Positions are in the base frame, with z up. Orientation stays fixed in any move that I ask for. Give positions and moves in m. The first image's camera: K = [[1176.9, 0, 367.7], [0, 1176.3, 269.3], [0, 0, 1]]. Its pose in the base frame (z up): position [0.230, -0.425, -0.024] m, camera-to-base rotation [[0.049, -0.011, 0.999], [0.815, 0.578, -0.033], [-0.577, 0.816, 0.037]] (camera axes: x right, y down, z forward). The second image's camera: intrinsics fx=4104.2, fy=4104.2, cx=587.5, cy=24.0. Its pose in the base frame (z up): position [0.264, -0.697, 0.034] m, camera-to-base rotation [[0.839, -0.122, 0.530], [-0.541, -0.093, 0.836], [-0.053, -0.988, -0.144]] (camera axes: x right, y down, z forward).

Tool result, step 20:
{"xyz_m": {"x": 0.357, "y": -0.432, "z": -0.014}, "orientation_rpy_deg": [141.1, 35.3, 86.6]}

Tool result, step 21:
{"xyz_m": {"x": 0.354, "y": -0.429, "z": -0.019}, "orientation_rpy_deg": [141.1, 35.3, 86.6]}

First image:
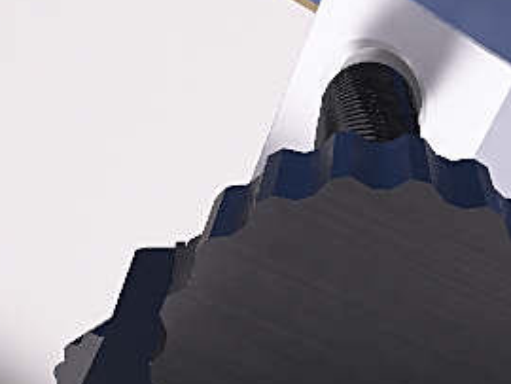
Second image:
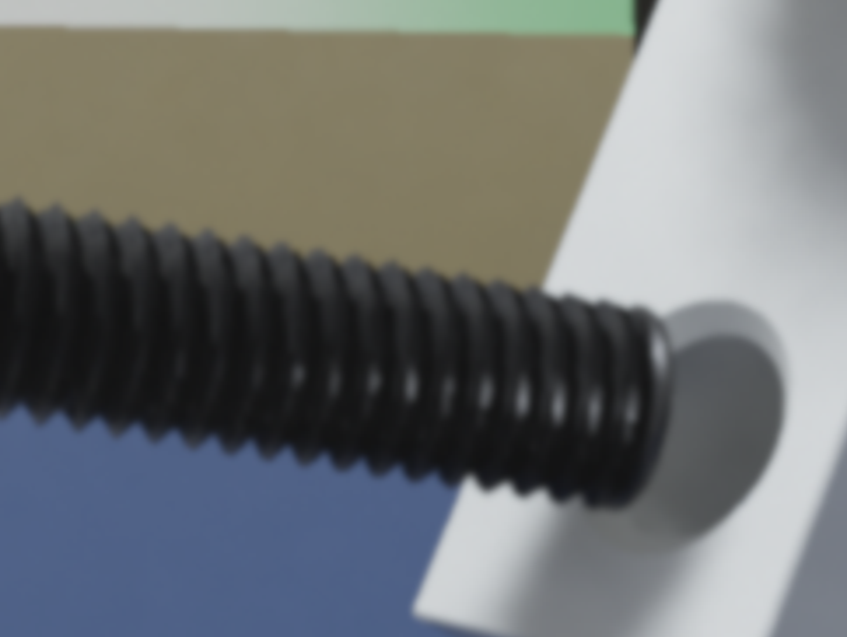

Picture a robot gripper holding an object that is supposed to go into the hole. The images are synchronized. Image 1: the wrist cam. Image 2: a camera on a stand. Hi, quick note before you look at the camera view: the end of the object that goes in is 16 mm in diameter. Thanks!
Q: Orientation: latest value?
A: [141.1, 35.3, 86.6]

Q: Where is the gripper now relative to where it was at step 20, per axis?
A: {"x": -0.003, "y": 0.003, "z": -0.005}
